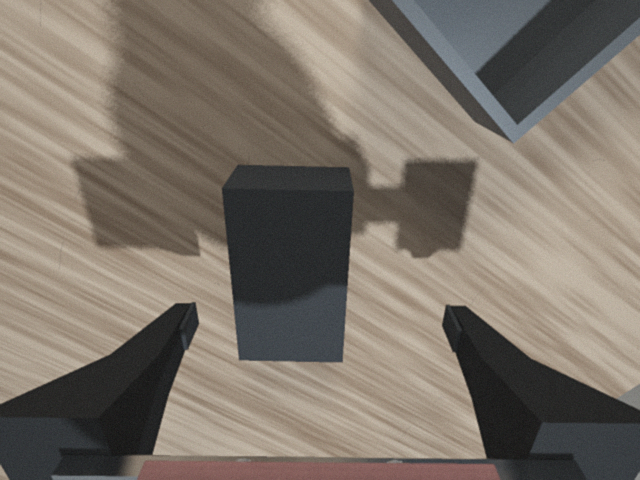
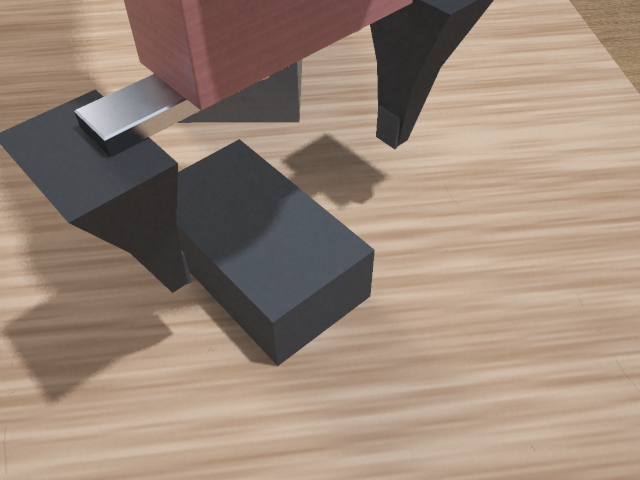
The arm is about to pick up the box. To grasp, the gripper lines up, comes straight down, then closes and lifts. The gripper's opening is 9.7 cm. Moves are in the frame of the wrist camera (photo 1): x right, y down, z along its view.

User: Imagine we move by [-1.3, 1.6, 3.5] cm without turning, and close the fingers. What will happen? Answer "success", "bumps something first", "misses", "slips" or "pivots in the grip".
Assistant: success

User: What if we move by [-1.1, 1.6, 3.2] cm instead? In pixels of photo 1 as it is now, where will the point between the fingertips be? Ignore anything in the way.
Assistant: [298, 334]

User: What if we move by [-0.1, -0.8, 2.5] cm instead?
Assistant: [318, 285]
